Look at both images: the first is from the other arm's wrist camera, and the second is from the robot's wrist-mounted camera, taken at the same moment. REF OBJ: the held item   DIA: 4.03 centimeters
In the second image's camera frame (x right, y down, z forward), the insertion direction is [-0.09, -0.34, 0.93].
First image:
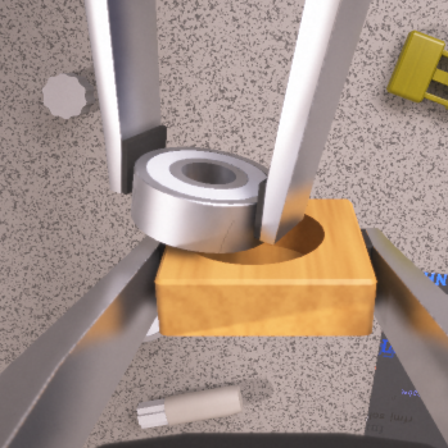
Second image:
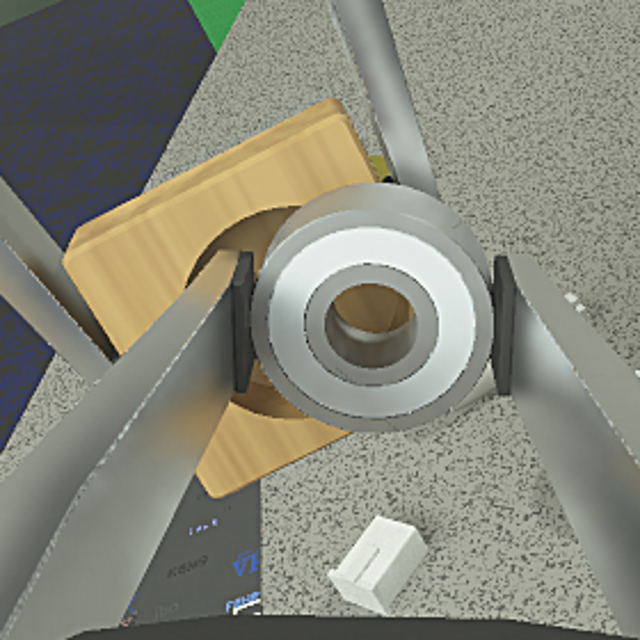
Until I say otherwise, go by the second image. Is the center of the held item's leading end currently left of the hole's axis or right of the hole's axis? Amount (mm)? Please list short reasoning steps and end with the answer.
Leading end at (375, 293), hole at (296, 316)
Gap along the axis ≈ 3.7 mm
Pushed straight in, it lands at (373, 286)
Its miss has a component of 81.8 px right
Scale that way ≈ 5.64 px/mm
Offset = 81.8 / 5.64 = 14.5 mm
Answer: 14.5 mm right
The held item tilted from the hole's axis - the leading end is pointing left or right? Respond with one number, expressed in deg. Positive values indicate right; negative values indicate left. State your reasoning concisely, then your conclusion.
Leading end at (375, 293)
10 mm back along its center line: (372, 316)
If it were straight, that would be at (382, 313)
The difference has a component of 10.5 px left
At about 6.03 px/mm, that's 10.5 / 6.03 = 1.7 mm
Its tail end leans asin(1.7 / 10) = 10° that way, so its leading end points right
Answer: 10
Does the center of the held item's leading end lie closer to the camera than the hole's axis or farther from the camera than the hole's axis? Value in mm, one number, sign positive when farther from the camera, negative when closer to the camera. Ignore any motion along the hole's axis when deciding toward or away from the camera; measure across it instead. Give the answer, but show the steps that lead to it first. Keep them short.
The second image: leading end at (375, 293), hole at (296, 316)
The first image: leading end at (202, 218), hole at (253, 232)
Let g be the gap along the axis, d the offset away from the second image's camera, and s the offset to the right in the second image
s ≈ 14.5 mm
In the second image it looks -2.1 mm out along the axis: 0.36 g + 0.93 d - 0.09 s = -2.1
In the first image it looks 4.1 mm out along the axis: 0.91 g + 0.4 d + 0.11 s = 4.1
Solving: g = 3.8 mm, d = -2.3 mm
Answer: -2.3
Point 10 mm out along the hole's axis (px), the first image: (253, 199)
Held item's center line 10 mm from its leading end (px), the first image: (207, 186)
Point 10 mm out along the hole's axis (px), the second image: (299, 337)
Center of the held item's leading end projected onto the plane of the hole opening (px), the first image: (203, 229)
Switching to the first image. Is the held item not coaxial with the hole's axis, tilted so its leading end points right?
No
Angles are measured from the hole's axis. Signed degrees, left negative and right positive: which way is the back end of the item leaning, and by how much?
+10°
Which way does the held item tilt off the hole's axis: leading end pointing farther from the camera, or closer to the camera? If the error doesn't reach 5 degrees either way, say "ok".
ok
